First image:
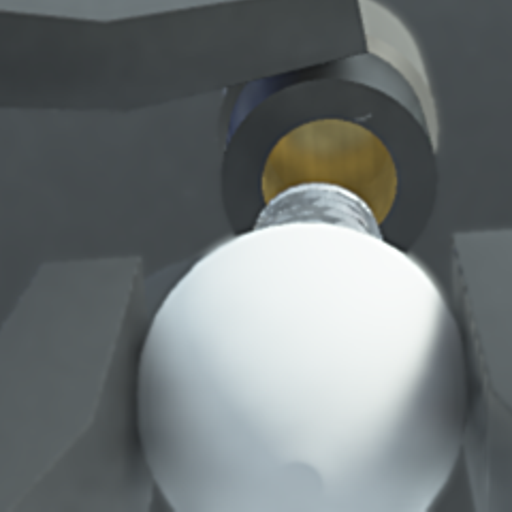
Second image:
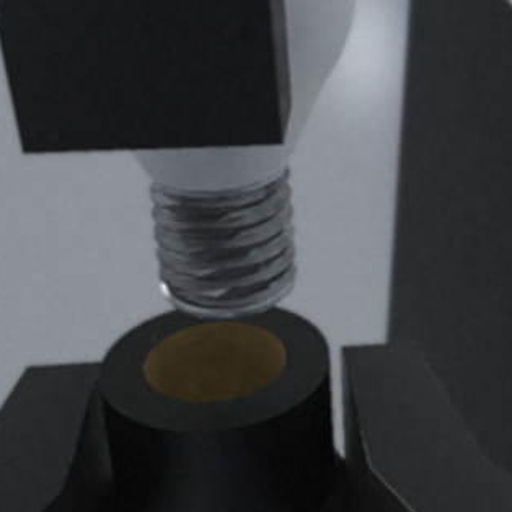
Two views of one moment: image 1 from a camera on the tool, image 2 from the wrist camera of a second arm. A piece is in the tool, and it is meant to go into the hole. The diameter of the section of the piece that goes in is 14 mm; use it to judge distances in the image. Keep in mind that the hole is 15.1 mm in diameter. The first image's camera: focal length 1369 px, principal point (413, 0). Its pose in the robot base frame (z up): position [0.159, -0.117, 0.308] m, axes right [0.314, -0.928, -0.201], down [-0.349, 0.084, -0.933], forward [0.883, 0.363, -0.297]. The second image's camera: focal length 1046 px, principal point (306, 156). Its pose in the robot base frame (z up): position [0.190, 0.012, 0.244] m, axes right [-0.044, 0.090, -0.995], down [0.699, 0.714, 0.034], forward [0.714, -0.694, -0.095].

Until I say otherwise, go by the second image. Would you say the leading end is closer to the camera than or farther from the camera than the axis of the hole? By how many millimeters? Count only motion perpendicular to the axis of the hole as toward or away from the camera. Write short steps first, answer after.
The second image: leading end at (229, 284), hole at (215, 359)
The first image: leading end at (316, 241), hole at (329, 183)
Let g be the gap along the axis, d the offset away from the second image's camera, and s the offset to the right in the second image
s ≈ 2.2 mm
In the second image it looks 7.3 mm out along the axis: 0.84 g + 0.54 d - 0.01 s = 7.3
In the first image it looks -1.6 mm across the axis (right is positive): 0.98 d + 0.21 s = -1.6
Solving: g = 10.1 mm, d = -2.1 mm
Final answer: 2.1 mm closer
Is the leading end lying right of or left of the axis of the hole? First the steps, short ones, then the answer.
Leading end at (229, 284), hole at (215, 359)
Gap along the axis ≈ 10.0 mm
Pushed straight in, it lands at (237, 368)
Its miss has a component of 21.4 px right
Scale that way ≈ 9.53 px/mm
Offset = 21.4 / 9.53 = 2.2 mm
Final answer: right
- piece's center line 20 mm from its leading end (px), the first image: (309, 330)
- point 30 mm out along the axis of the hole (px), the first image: (334, 302)
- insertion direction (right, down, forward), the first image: [-0.07, -0.23, 0.97]
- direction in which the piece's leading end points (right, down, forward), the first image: [-0.03, -0.24, 0.97]
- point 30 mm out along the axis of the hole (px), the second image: (188, 92)
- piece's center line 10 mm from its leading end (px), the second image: (221, 195)
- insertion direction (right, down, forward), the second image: [0.05, 0.92, 0.38]
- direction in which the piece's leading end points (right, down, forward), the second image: [0.05, 0.91, 0.42]
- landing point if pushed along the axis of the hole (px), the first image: (316, 205)
